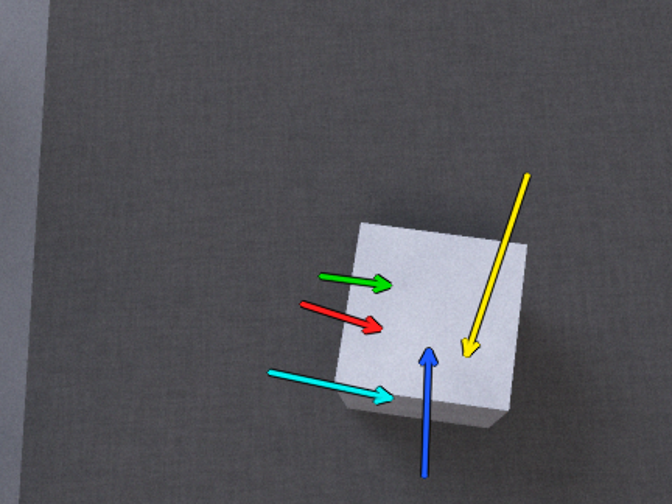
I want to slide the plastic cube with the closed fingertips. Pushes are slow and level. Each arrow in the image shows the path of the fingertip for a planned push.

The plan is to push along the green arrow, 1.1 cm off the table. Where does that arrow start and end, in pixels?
From [321, 276] to [388, 285]

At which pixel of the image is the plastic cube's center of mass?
[429, 333]

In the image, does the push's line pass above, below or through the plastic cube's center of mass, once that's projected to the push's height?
Above it

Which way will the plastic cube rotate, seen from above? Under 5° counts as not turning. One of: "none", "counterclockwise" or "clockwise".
clockwise
